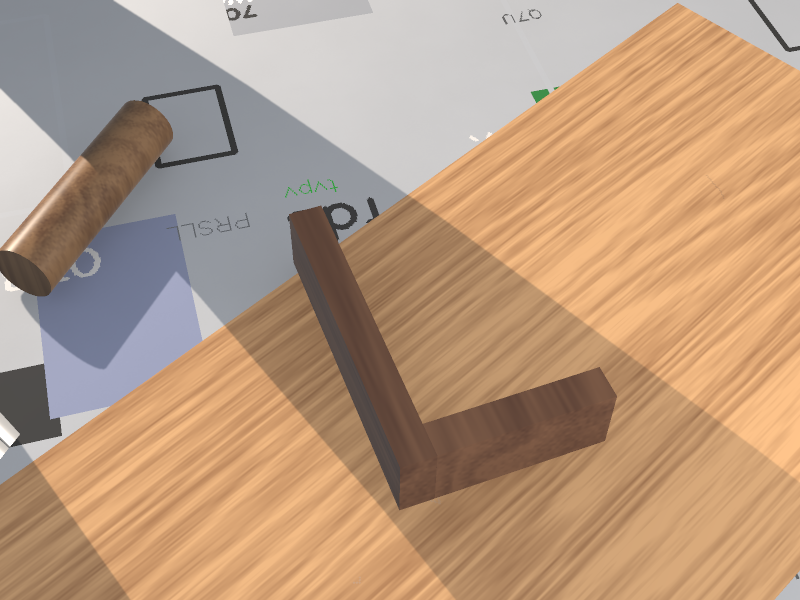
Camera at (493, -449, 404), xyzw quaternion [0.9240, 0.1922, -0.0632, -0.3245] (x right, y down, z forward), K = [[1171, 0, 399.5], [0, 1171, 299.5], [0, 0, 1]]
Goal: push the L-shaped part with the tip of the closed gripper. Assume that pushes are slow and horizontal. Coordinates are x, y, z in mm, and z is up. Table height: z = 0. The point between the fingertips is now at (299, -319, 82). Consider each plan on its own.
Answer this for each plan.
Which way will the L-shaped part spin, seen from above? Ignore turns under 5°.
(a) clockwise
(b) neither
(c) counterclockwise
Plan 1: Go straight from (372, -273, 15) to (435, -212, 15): c
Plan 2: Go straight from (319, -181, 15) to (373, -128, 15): a
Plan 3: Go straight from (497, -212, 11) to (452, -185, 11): c
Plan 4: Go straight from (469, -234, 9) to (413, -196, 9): c
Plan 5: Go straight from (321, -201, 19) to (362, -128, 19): a
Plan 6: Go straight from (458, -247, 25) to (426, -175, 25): c
